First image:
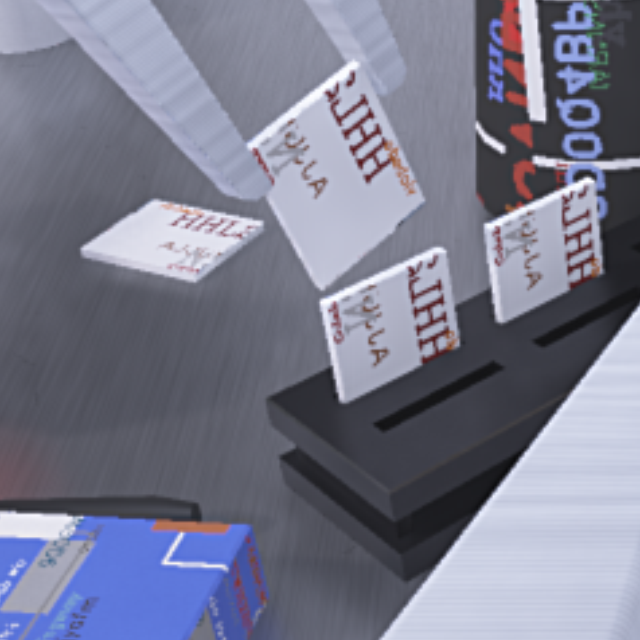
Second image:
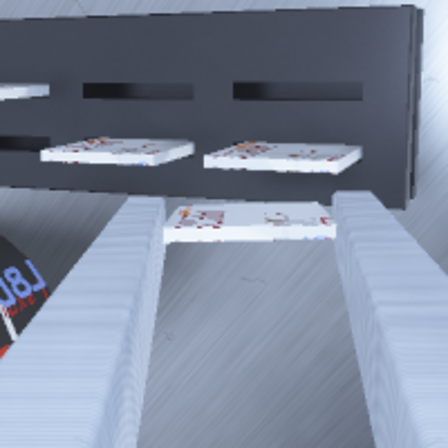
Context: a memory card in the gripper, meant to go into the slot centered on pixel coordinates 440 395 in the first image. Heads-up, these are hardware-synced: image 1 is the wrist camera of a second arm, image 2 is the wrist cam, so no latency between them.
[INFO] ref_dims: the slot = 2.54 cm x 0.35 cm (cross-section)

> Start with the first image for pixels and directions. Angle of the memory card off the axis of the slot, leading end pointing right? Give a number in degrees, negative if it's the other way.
13
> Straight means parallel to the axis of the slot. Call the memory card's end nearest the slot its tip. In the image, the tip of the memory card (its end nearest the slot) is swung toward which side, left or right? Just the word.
right
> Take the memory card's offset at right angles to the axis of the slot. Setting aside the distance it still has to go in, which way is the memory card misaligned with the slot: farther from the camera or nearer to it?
Farther
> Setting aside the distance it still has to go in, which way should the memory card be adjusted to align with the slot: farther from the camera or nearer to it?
Nearer
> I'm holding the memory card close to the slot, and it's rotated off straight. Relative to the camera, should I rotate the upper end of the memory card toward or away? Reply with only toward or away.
away
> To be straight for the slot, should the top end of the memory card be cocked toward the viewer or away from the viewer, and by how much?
Away from the viewer, 13°
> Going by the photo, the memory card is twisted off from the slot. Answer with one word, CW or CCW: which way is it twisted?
CCW
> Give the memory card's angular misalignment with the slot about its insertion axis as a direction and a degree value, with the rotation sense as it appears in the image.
anticlockwise 2 deg
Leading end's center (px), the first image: (372, 244)
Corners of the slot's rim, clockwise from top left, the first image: (371, 424), (493, 360), (505, 368), (383, 432)
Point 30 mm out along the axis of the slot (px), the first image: (415, 242)
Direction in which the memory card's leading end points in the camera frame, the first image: [0.20, 0.66, 0.72]
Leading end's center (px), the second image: (248, 209)
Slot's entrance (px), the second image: (296, 91)
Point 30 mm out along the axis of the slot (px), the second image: (250, 99)
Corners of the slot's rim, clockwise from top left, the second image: (233, 82), (363, 82), (362, 101), (232, 100)
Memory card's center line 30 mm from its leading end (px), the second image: (248, 231)
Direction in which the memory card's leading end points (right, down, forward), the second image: [0.11, -0.09, 0.99]
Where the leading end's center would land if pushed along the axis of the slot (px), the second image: (278, 191)
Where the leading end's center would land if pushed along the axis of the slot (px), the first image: (389, 344)
